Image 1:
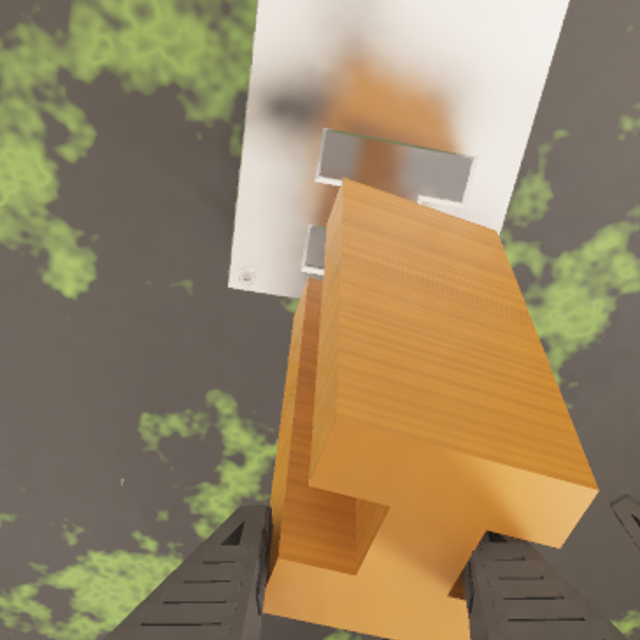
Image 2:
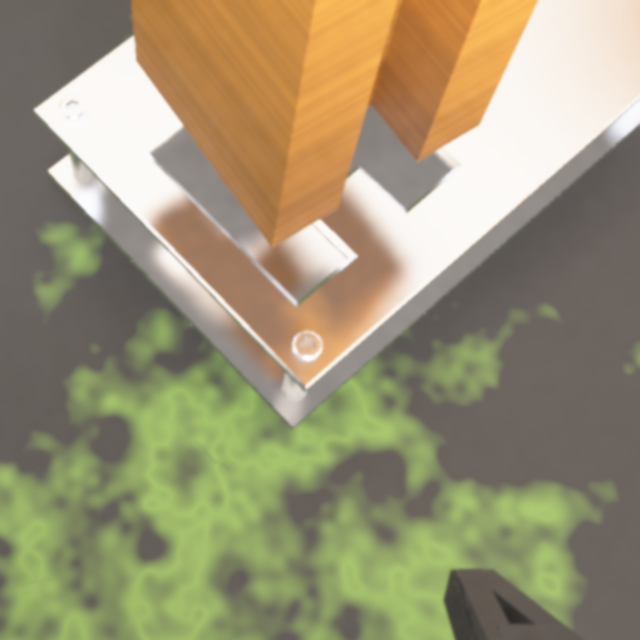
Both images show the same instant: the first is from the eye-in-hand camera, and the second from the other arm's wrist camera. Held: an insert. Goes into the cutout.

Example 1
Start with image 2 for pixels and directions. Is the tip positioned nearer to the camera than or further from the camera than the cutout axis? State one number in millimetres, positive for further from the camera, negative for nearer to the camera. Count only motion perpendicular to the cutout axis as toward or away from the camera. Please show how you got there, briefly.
Image 2: tip at (305, 92), cutout at (301, 157)
Image 1: tip at (392, 275), cutout at (386, 216)
Let g be the gap along the axis, d the offset away from image 2's camera, and s the offset to the right in image 2
s ≈ -1.5 mm
In image 2 it looks 10.5 mm out along the axis: 0.5 g + 0.87 d + 0.01 s = 10.5
In image 1 it looks 15.1 mm out along the axis: 0.38 g - 0.87 d - 0.32 s = 15.1
Solving: g = 28.6 mm, d = -4.3 mm
Final answer: -4.3
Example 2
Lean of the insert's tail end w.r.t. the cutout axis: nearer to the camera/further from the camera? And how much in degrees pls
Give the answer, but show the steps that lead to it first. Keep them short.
If it were straight, the insert would be seen about 33° from end-on
It's seen about 33° from end-on
Its tail end leans 33 - 33 = 0°
Final answer: 0 degrees
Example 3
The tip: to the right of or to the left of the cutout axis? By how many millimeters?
1.5 mm left
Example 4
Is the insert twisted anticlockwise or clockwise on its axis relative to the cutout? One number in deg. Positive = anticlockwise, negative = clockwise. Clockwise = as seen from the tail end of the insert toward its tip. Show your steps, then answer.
Across its tip, its midline runs from (201, 151) to (405, 36)
Matched to the cutout, that would run from (213, 165) to (392, 23)
So it's rolled about 9° clockwise
Final answer: -9
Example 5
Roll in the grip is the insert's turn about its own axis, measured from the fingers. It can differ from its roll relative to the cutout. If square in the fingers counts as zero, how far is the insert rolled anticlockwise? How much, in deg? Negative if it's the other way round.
-20
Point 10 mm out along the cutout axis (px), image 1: (387, 230)
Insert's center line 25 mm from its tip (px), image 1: (397, 322)
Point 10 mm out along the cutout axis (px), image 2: (306, 130)
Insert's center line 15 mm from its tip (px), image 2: (315, 38)
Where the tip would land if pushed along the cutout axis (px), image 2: (290, 176)
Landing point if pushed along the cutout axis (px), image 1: (388, 231)
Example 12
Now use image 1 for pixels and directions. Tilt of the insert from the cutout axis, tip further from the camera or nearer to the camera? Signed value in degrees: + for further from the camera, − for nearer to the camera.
0
